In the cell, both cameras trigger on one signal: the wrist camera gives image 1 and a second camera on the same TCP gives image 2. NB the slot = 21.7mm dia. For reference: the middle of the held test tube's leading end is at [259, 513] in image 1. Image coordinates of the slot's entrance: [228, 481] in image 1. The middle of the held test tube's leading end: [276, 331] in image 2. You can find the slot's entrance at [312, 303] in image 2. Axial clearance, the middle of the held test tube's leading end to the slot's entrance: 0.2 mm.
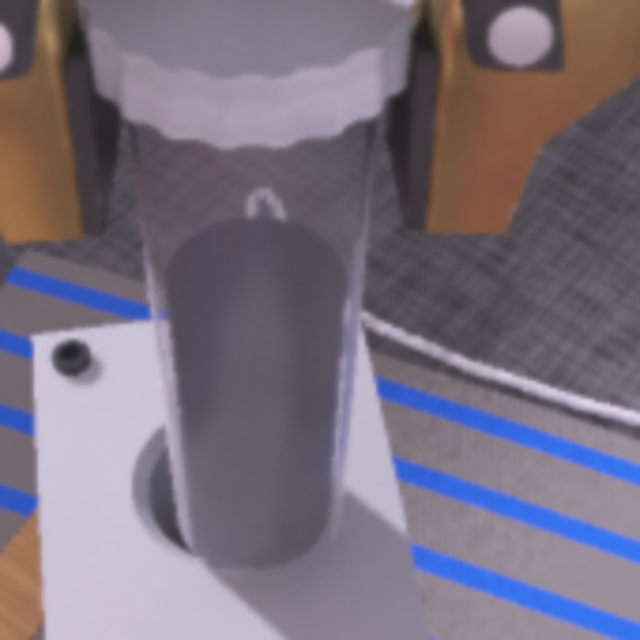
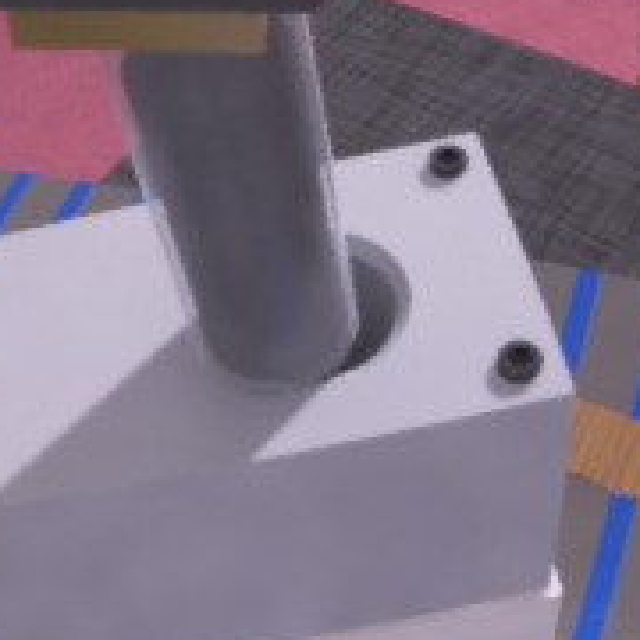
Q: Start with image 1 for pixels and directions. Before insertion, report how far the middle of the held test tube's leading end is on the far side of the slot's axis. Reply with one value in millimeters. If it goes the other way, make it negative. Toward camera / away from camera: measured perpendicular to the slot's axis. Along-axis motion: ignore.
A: -5.0
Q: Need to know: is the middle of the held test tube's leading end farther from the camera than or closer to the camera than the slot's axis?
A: Closer
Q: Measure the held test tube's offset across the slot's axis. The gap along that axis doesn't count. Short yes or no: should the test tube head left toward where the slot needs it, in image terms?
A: Yes
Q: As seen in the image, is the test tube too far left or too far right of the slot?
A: Too far right
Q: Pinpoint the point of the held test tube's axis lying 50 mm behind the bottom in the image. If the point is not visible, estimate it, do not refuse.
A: [255, 246]
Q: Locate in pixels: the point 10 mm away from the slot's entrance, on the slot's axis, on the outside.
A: [226, 439]
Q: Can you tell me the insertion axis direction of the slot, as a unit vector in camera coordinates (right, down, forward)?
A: [0.04, 0.47, 0.88]
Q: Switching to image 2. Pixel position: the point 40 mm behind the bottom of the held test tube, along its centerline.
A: [216, 91]
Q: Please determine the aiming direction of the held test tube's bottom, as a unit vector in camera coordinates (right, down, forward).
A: [0.25, 0.64, 0.72]
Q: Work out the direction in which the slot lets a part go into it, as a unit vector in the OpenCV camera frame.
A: [0.25, 0.64, 0.72]
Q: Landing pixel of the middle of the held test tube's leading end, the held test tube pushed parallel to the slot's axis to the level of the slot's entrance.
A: [276, 332]
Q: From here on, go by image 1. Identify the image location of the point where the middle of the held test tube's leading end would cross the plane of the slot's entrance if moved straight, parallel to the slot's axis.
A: [259, 513]
